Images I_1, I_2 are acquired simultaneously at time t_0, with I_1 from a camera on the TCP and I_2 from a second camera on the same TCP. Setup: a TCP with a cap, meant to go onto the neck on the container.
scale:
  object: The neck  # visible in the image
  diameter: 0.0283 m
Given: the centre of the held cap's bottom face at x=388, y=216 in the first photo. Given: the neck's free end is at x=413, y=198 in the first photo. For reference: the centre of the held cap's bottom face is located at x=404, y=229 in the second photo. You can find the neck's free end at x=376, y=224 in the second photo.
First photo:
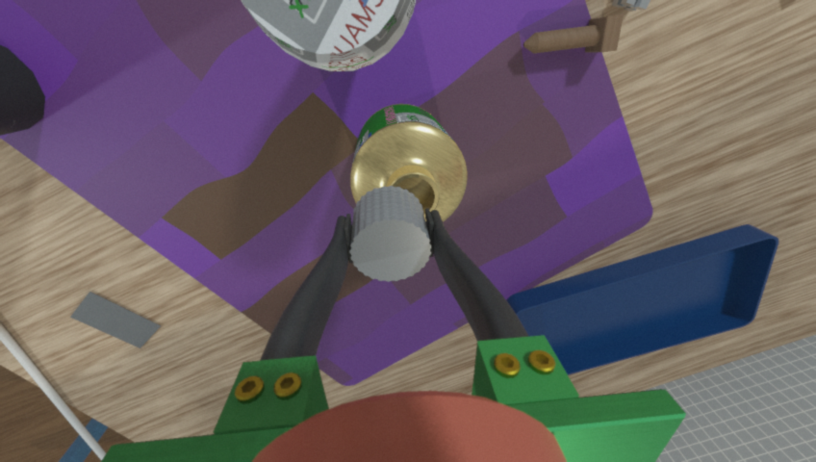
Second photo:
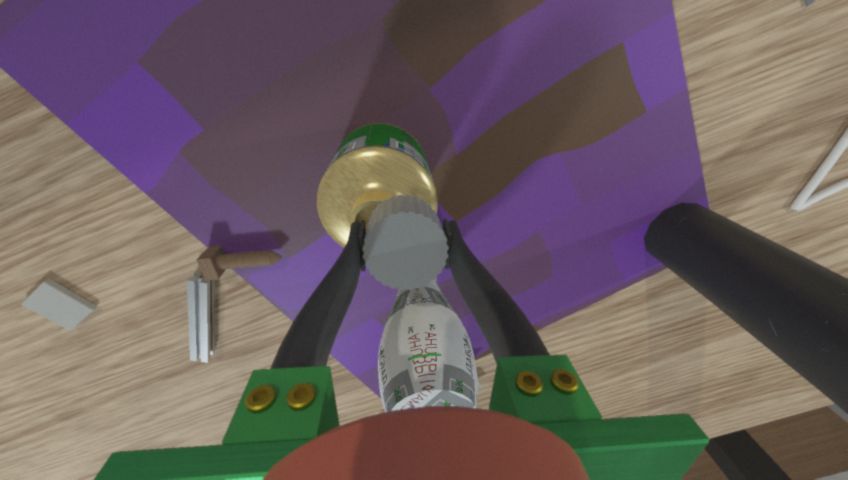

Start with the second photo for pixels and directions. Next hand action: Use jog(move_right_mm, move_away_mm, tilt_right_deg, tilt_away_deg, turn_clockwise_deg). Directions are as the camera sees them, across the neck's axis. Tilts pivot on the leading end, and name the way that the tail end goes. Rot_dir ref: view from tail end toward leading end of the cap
jog(-13.7, 4.1, 0, 7, 0)

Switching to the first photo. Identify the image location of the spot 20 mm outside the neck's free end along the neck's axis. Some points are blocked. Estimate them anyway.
x=417, y=215

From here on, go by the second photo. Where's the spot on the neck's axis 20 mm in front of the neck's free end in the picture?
x=375, y=244

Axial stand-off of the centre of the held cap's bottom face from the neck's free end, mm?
12.7 mm

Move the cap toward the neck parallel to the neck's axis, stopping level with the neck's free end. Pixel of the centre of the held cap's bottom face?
x=403, y=218

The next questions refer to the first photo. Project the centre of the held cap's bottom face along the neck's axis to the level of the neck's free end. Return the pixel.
x=387, y=206

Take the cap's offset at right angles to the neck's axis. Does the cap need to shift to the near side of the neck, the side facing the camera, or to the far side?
near

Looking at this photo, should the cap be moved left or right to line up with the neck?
It should be moved right.
